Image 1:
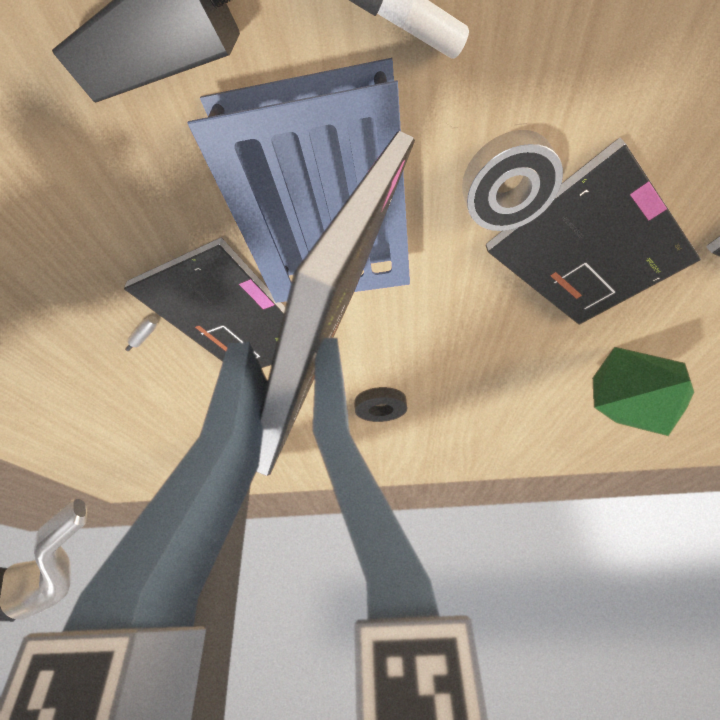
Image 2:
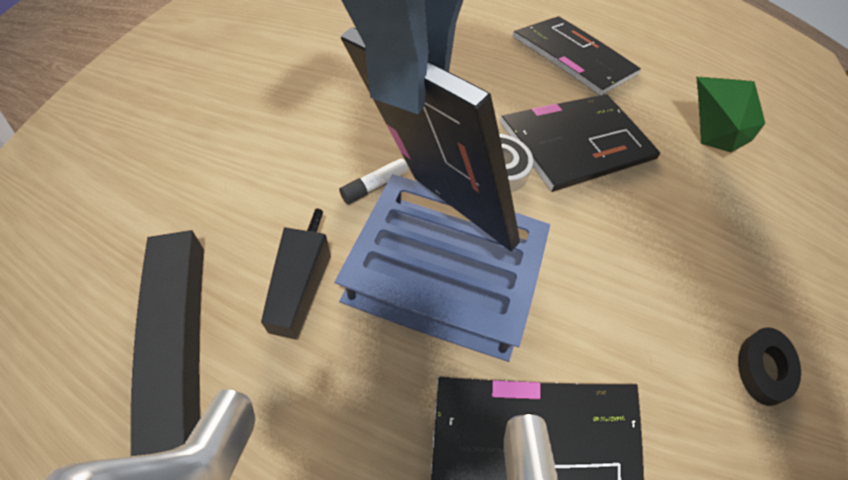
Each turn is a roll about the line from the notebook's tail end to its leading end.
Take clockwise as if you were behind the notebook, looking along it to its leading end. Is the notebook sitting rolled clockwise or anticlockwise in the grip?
Clockwise
